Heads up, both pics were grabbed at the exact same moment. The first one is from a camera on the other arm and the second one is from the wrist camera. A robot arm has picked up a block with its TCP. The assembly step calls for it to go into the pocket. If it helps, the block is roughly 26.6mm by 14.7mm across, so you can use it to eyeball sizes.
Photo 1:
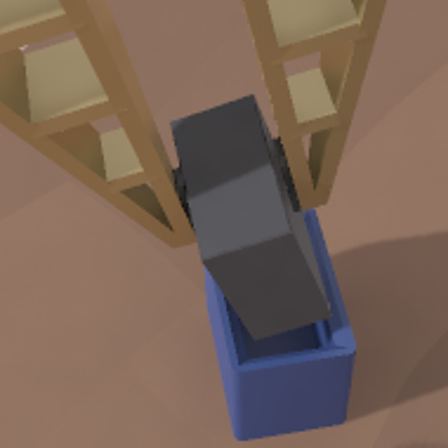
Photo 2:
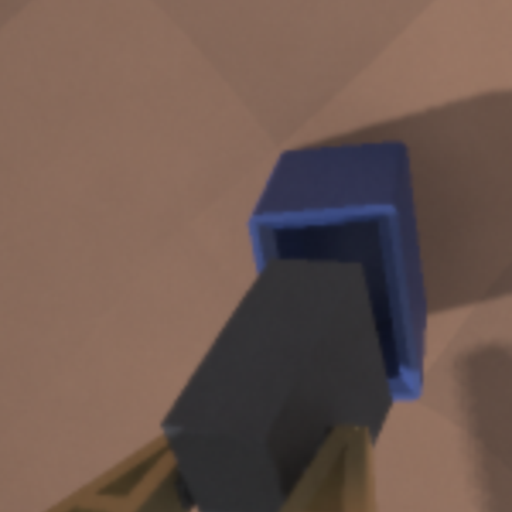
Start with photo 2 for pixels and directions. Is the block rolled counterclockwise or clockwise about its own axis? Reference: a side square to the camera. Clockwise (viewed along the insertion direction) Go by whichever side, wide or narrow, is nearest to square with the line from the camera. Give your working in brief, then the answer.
Across its leading end, its midline runs from x=290, y=328 to x=378, y=335
Square to the camera, that would run from x=291, y=307 to x=375, y=355
So it's rolled about 33° counterclockwise
So: Counterclockwise
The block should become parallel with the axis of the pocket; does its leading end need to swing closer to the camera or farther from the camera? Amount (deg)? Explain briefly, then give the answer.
Leading end at x=333, y=331
30 mm back along its center line: x=259, y=472
If it were straight, that would be at x=309, y=450
The difference has a component of 39.4 px farther from the camera
At about 6.01 px/mm, that's 39.4 / 6.01 = 6.6 mm
Its back end leans asin(6.6 / 30) = 13° that way, so its leading end points closer to the camera
So: Farther, 13 deg
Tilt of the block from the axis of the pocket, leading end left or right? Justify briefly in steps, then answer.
Leading end at x=333, y=331
30 mm back along its center line: x=259, y=472
If it were straight, that would be at x=309, y=450
The difference has a component of 45.8 px left
At about 7.7 px/mm, that's 45.8 / 7.7 = 5.9 mm
Its back end leans asin(5.9 / 30) = 11° that way, so its leading end points right
So: Right
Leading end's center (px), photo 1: x=276, y=265
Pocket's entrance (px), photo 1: x=275, y=283
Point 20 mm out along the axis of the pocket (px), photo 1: x=277, y=220
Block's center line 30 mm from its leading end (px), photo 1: x=237, y=192
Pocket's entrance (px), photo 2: x=337, y=312
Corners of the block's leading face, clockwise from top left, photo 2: x=270, y=256, x=362, y=261, x=393, y=401, x=309, y=393
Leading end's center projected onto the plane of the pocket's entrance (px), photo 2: x=337, y=312
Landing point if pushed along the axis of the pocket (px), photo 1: x=276, y=283
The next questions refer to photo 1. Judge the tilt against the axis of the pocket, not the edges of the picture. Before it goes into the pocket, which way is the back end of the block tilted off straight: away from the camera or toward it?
The back end is tilted 12° toward the camera.
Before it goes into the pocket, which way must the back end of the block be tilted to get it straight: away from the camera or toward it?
The back end must be tilted 12° away from the camera.
